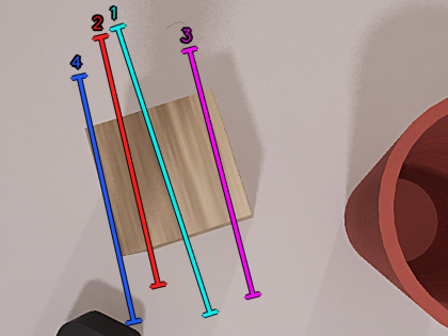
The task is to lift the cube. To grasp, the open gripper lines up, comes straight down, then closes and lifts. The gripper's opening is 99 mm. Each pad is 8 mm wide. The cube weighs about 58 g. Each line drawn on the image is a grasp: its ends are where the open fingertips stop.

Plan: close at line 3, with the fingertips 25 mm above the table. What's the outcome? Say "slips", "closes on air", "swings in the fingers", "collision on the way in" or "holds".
holds
